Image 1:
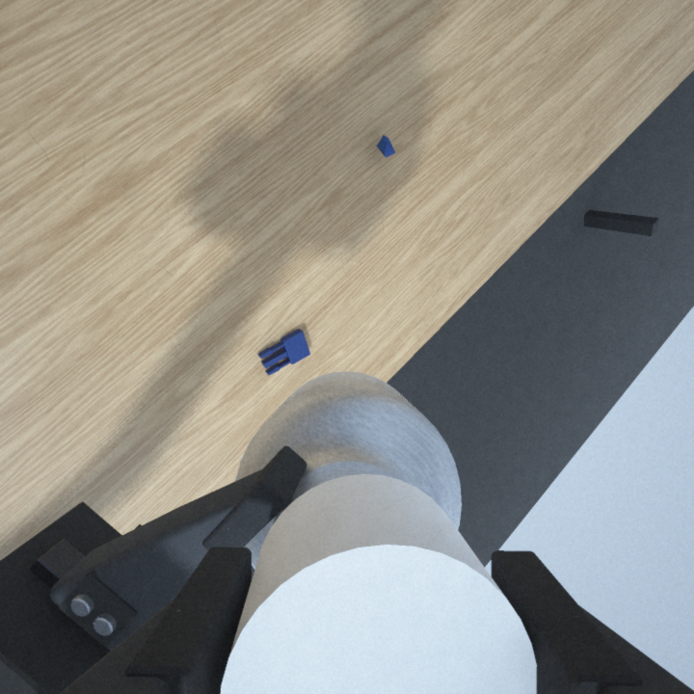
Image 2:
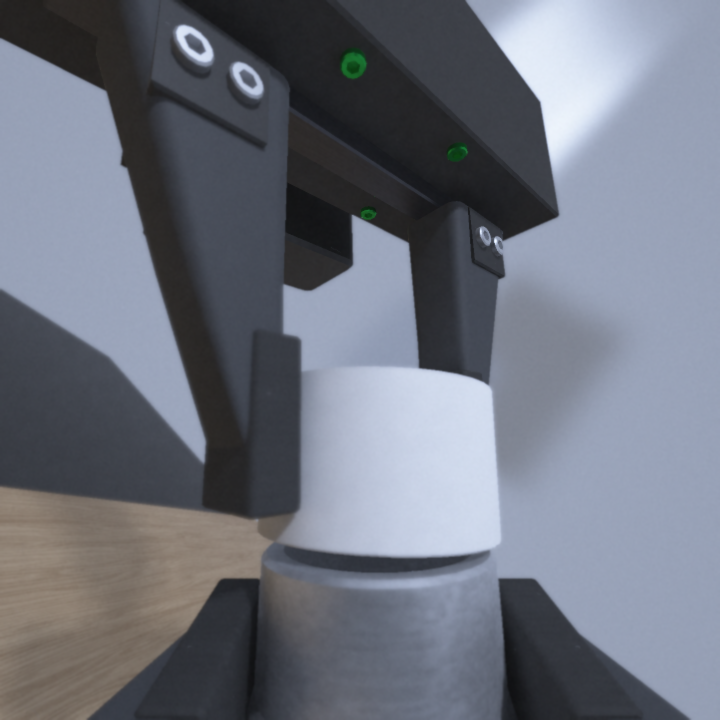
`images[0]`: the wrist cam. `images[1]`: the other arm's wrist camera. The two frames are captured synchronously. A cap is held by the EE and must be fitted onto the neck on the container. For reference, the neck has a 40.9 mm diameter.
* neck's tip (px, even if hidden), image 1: (350, 584)
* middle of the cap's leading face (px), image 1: (362, 578)
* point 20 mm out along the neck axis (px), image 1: (353, 668)
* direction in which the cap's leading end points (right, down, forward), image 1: [-0.07, -0.02, 1.00]
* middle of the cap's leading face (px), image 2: (376, 530)
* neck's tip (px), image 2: (377, 544)
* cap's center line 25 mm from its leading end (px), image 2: (379, 401)
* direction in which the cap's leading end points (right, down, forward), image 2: [-0.04, 0.96, -0.28]
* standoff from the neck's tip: 1.7 mm
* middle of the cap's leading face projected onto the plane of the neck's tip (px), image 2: (377, 540)
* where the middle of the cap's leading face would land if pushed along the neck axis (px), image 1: (362, 573)
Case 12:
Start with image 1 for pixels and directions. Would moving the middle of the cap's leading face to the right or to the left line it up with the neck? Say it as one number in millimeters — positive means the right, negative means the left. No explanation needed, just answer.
-2.6
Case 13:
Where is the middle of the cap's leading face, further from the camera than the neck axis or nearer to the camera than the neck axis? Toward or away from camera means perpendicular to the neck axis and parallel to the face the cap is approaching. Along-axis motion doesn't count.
nearer
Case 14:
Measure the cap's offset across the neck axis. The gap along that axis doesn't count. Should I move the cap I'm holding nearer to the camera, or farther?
I should move it farther.
